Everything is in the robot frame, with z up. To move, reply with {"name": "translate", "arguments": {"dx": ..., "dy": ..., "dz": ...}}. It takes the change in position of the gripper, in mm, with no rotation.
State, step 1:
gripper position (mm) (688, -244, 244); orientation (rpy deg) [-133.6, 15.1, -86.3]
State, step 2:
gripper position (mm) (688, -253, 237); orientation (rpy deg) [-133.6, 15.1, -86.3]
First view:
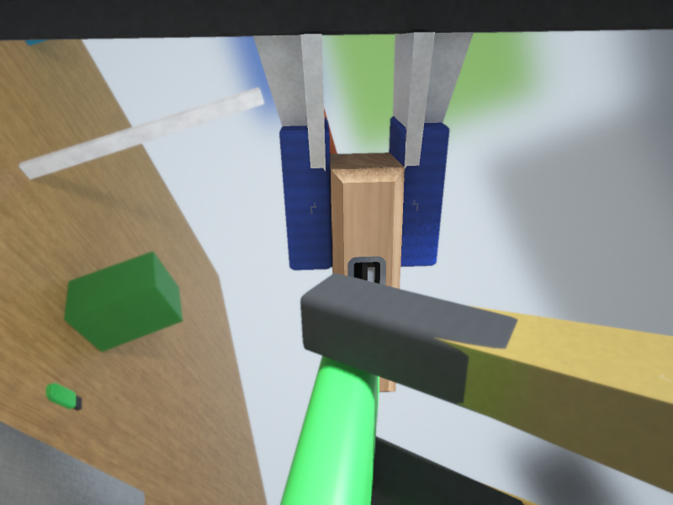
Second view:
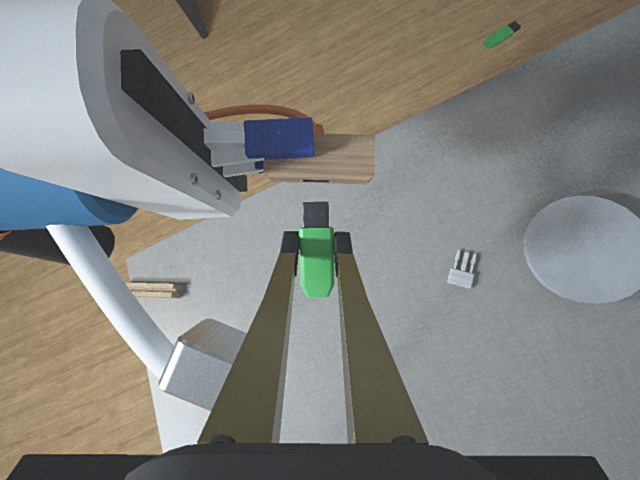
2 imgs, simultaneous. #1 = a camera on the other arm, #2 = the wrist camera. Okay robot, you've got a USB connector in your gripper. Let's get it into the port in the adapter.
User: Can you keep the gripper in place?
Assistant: {"name": "translate", "arguments": {"dx": 0, "dy": 0, "dz": 0}}

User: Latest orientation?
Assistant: [-133.6, 15.1, -86.3]

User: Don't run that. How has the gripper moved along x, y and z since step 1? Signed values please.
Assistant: (0, -9, -7)
